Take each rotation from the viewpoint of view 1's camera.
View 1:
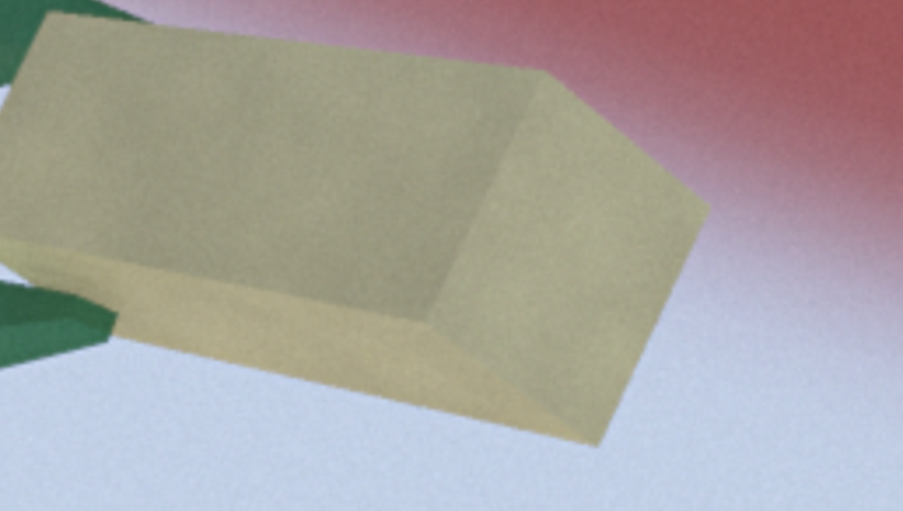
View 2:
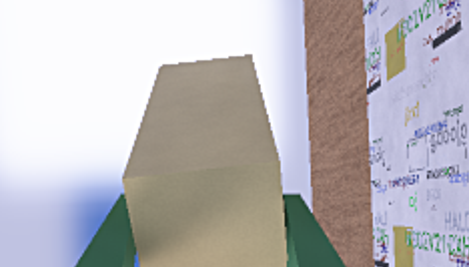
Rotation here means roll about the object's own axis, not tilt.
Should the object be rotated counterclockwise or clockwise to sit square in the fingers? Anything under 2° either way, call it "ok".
Counterclockwise
